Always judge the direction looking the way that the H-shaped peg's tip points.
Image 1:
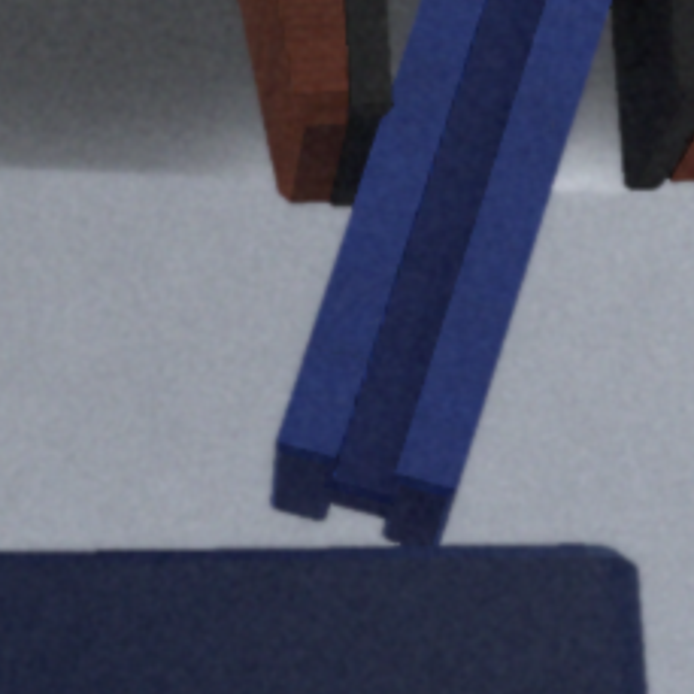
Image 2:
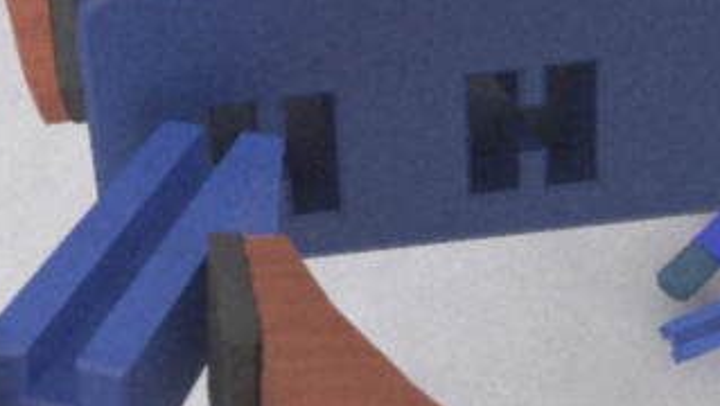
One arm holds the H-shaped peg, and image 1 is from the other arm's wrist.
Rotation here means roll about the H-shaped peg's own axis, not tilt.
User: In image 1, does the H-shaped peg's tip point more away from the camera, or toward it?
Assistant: toward
